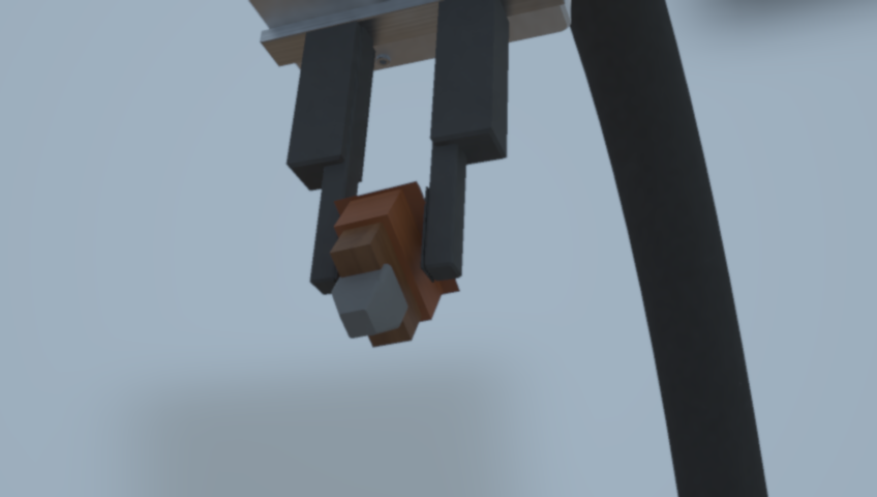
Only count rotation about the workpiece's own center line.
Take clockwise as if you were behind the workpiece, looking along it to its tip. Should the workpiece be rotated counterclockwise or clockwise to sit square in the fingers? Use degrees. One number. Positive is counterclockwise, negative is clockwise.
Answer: 4
